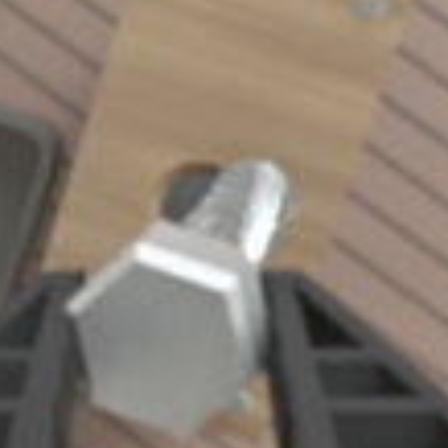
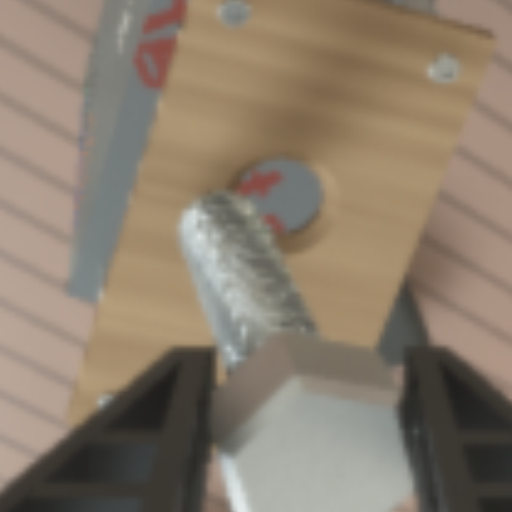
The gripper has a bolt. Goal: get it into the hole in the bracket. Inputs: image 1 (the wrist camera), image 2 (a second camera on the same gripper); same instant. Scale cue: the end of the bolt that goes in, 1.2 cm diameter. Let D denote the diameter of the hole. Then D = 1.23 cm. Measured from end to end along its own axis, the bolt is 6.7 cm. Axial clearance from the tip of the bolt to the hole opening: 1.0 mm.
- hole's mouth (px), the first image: [198, 215]
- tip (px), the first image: [254, 198]
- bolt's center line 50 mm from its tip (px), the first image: [191, 296]
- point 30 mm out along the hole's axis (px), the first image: [180, 244]
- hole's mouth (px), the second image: [281, 205]
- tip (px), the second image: [221, 229]
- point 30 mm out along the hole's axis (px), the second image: [302, 316]
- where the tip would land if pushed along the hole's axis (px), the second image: [220, 226]
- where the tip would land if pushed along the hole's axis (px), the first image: [255, 197]

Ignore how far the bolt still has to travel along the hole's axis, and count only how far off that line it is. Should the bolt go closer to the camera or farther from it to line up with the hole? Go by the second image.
Closer

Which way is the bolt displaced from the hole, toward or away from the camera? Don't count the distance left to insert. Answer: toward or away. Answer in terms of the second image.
away

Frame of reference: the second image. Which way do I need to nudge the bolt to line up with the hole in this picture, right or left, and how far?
Right, 8.7 mm

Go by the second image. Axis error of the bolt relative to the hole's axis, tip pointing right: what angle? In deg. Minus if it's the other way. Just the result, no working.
-7

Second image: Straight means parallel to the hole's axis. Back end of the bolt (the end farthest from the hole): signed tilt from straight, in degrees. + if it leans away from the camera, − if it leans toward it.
-6°

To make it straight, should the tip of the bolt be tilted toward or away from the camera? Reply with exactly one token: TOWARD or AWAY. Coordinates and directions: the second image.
TOWARD

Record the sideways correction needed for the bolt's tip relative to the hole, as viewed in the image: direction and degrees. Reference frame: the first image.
Left, 6°

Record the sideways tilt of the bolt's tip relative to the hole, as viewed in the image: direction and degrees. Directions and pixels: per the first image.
Right, 6°
